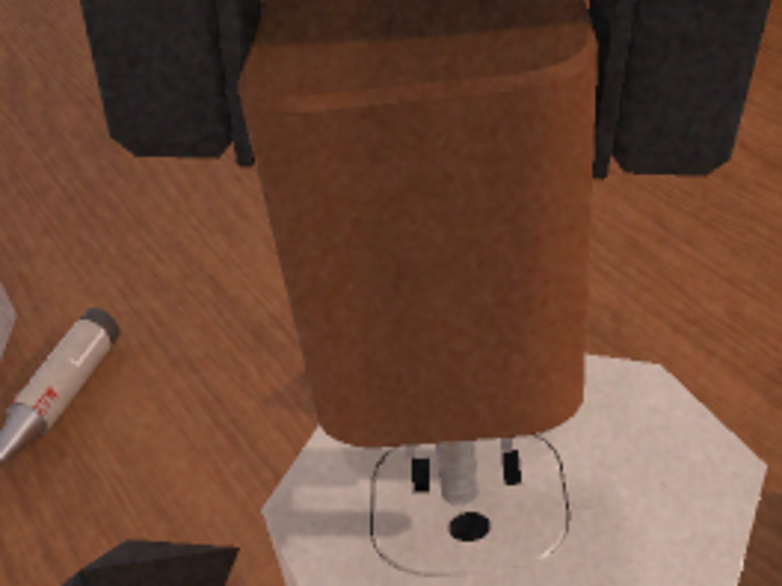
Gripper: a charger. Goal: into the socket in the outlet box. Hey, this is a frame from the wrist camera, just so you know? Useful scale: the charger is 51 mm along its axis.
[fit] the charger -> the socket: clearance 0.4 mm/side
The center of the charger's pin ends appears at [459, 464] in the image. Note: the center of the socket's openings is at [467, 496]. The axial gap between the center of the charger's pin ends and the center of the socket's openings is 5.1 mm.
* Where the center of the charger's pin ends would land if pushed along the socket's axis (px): [462, 493]

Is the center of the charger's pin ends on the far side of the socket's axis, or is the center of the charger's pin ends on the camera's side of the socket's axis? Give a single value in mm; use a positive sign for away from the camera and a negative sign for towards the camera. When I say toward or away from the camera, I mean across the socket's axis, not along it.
1
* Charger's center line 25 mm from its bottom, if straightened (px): [442, 288]
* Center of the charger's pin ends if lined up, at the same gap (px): [465, 467]
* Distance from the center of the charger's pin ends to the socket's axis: 1 mm
